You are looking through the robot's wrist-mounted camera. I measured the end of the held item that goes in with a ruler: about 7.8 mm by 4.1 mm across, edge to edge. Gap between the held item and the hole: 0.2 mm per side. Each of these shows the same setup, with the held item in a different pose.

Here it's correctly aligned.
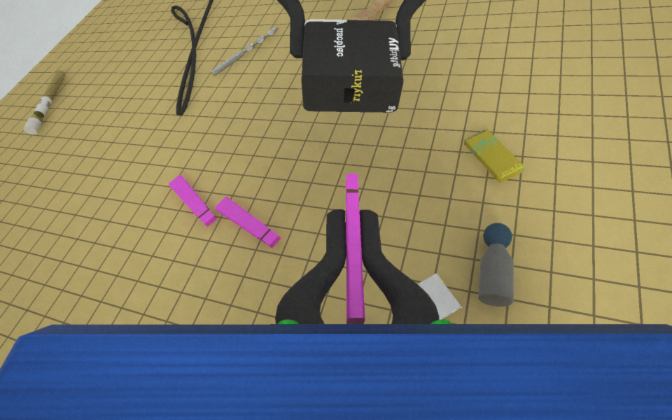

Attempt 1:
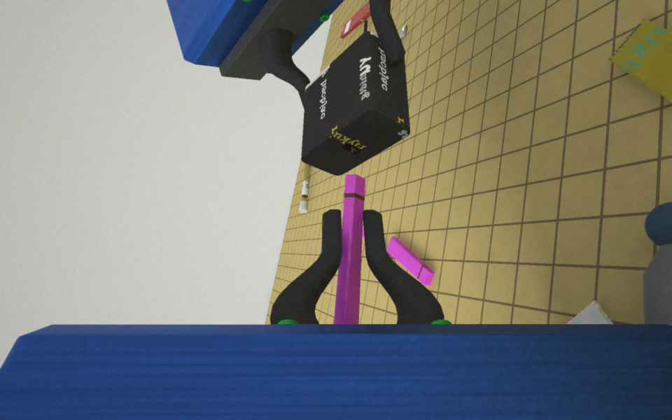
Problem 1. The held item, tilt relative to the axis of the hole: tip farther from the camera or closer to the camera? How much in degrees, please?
closer, 16 deg
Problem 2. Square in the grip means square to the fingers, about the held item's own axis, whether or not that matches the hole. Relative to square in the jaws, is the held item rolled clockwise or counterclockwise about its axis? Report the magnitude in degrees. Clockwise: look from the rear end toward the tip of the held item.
counterclockwise, 31 deg
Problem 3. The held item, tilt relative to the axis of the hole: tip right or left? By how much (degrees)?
right, 4 deg
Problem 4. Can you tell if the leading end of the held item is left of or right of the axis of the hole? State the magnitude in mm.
right, 1.3 mm
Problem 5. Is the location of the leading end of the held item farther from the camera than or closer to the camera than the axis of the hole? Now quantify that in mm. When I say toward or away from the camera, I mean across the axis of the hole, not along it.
closer, 1.5 mm
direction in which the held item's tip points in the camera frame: [0.07, -0.99, 0.15]

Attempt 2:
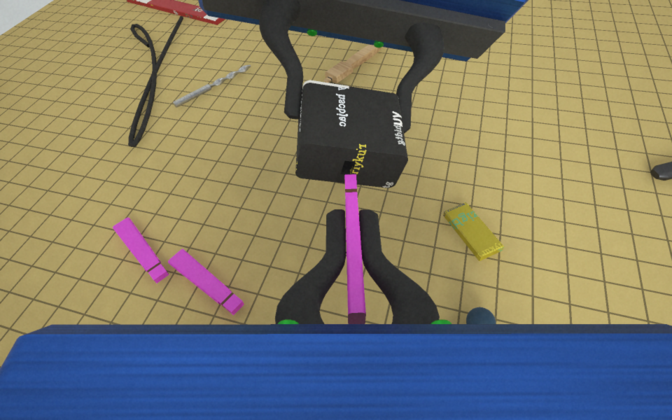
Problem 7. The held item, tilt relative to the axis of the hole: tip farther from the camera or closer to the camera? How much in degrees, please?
0 deg
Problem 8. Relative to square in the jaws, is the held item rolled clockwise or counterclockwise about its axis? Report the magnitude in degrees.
counterclockwise, 3 deg
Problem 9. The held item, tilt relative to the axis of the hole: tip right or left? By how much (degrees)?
0 deg
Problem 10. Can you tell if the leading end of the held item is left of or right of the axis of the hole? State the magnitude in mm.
right, 0.7 mm
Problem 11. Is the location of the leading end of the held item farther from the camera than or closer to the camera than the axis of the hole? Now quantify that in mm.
closer, 3.5 mm
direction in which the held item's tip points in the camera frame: [-0.02, -0.82, 0.57]

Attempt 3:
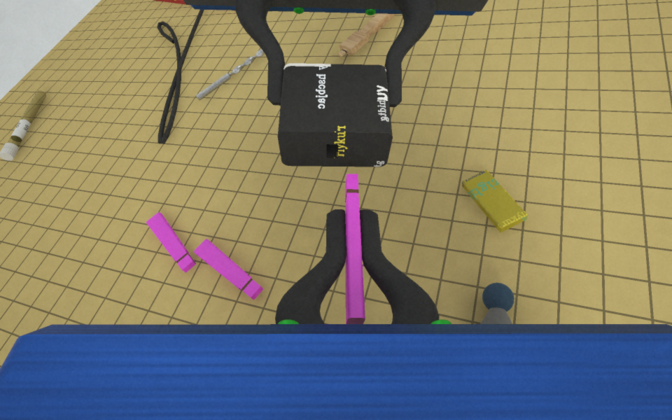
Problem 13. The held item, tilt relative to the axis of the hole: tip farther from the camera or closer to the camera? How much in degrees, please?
0 deg
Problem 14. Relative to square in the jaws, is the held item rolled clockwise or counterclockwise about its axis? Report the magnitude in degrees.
clockwise, 2 deg
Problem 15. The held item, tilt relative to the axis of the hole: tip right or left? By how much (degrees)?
0 deg
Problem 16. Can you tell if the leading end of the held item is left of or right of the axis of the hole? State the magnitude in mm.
right, 6.9 mm
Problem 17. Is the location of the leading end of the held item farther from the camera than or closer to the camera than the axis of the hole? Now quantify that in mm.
farther, 2.1 mm
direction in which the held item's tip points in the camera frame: [-0.01, -0.86, 0.51]

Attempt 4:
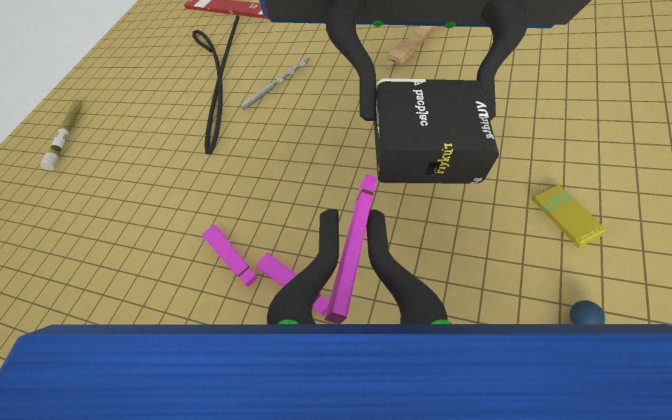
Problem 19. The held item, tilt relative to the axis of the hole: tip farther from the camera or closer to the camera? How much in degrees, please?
farther, 3 deg
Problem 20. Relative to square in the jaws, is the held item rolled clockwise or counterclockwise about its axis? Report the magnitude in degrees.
clockwise, 12 deg
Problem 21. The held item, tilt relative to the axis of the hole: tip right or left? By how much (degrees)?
right, 13 deg
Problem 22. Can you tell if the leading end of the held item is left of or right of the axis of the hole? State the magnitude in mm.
left, 23.7 mm
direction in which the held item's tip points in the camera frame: [0.23, -0.83, 0.51]

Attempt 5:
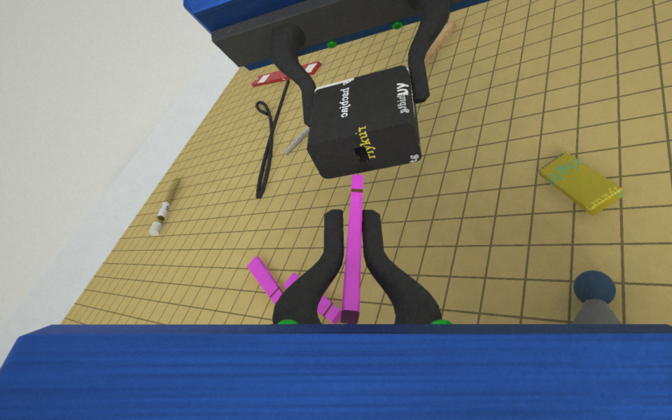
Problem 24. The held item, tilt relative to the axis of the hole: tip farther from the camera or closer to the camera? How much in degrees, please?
closer, 2 deg
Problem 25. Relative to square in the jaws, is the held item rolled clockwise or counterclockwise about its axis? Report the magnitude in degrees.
0 deg
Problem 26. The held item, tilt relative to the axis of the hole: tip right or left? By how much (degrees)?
right, 1 deg
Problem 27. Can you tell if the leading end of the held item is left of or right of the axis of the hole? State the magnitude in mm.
left, 1.7 mm
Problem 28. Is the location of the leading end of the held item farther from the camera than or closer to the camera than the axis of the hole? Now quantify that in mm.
farther, 1.6 mm
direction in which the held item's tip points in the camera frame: [0.07, -0.80, 0.59]

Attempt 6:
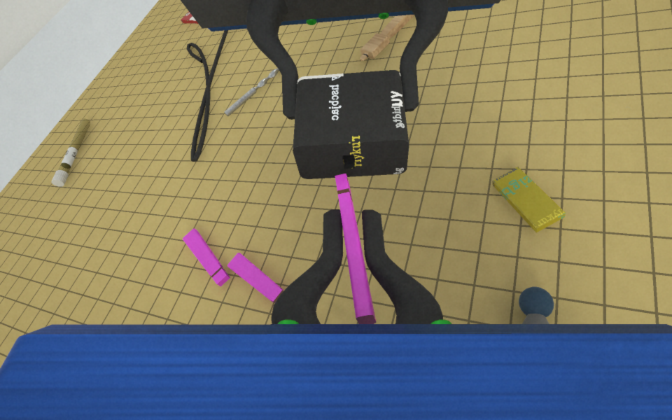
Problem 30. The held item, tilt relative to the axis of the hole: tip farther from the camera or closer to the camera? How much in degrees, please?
farther, 1 deg
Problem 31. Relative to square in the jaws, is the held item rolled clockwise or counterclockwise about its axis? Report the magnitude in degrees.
counterclockwise, 12 deg
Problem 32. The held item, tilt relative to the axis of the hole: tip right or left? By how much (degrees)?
left, 7 deg
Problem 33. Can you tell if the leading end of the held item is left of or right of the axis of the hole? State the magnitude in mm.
left, 2.6 mm
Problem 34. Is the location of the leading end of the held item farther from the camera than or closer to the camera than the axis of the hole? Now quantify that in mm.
farther, 1.6 mm
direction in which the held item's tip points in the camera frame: [-0.14, -0.84, 0.52]

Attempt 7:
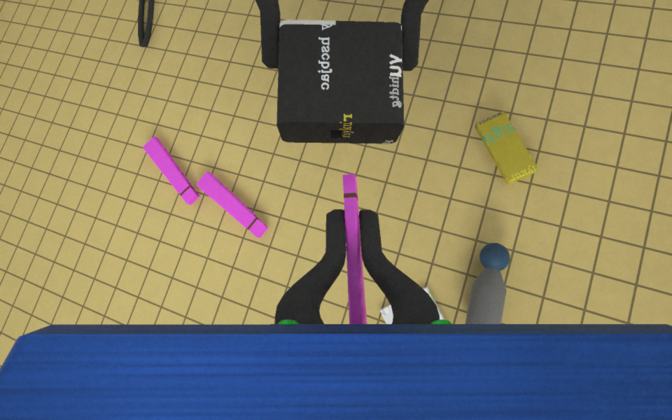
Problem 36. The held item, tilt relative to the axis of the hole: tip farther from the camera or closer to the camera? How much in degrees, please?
0 deg
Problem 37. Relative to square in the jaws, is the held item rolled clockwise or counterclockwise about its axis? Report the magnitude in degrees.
counterclockwise, 10 deg
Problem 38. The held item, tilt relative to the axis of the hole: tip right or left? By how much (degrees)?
left, 3 deg
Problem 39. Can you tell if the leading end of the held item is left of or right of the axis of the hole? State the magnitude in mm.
right, 4.4 mm
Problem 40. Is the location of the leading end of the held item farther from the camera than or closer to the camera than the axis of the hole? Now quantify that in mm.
farther, 6.4 mm
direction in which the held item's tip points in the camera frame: [-0.05, -0.99, 0.16]
